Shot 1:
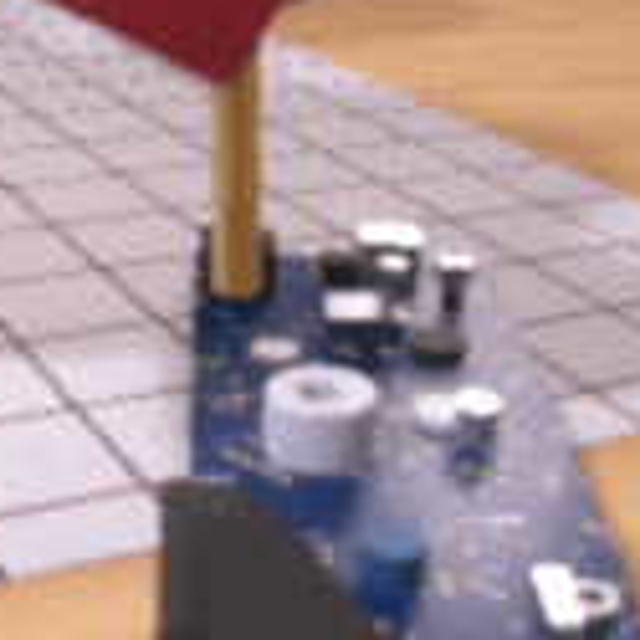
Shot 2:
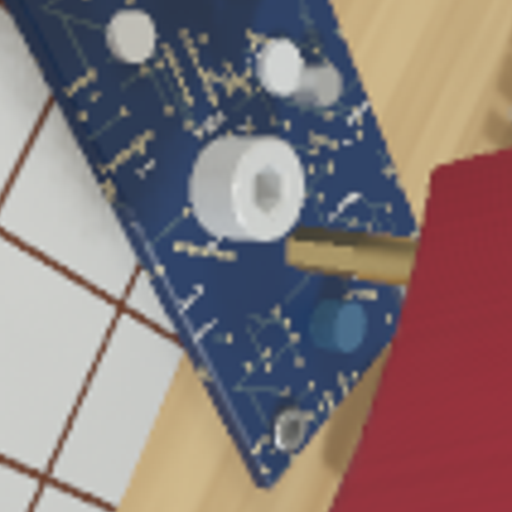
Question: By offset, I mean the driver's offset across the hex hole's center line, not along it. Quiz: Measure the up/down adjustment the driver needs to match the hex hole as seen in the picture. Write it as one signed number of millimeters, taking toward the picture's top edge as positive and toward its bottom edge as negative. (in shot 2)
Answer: +6.3 mm
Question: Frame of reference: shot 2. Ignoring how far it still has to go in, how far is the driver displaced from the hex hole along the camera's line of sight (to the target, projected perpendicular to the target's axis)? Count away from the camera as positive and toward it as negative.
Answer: -7.1 mm
